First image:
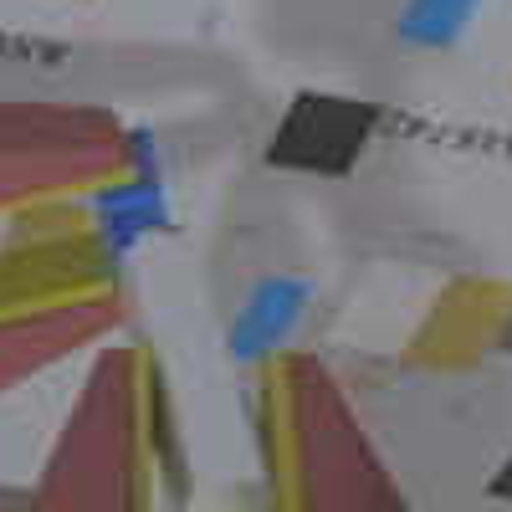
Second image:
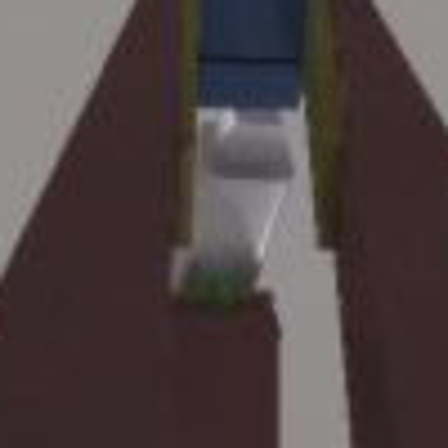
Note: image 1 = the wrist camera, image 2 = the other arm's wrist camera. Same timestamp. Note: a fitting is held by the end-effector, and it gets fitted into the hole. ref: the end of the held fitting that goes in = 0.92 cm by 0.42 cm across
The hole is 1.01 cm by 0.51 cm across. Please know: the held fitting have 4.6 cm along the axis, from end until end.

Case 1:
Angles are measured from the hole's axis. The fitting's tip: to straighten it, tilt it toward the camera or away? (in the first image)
Away, by 12°.
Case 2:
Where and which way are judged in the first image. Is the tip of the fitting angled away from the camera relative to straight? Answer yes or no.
no
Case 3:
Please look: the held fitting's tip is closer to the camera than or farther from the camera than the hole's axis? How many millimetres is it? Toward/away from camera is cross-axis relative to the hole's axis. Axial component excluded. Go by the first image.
Closer, 2 mm
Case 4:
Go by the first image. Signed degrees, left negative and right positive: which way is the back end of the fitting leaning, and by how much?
+6°
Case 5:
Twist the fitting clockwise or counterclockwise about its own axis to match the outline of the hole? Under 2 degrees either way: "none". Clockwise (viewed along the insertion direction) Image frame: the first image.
Counterclockwise
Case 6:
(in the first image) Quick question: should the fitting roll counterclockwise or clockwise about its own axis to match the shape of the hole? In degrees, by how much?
Counterclockwise, 9 degrees
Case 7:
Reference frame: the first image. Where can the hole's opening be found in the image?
[137, 244]
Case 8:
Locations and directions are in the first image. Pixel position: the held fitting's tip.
[148, 249]
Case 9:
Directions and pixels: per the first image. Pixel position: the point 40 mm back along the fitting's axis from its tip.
[218, 485]
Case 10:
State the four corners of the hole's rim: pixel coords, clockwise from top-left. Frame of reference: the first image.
[113, 214], [150, 207], [162, 273], [125, 280]
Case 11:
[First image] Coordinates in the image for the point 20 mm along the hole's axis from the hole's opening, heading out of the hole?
[148, 322]
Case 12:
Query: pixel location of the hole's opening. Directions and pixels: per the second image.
[246, 89]
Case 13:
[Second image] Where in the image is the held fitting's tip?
[257, 115]
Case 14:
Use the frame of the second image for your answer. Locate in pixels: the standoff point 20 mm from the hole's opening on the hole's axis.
[240, 215]
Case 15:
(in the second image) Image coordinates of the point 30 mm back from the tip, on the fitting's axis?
[205, 278]
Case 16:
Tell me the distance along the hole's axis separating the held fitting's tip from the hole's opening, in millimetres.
5 mm
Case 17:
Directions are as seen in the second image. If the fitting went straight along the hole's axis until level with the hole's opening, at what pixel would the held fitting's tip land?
[259, 82]
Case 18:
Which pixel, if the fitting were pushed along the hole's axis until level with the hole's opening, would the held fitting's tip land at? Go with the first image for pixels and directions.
[145, 230]
